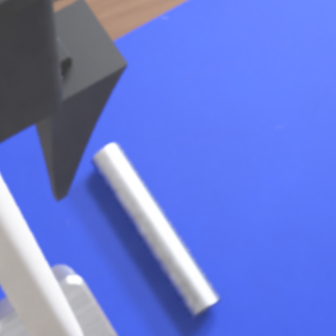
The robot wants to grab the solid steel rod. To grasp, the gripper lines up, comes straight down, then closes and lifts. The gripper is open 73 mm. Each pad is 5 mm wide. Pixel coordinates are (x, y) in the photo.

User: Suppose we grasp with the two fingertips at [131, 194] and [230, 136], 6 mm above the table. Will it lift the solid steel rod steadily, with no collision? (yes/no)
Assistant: no
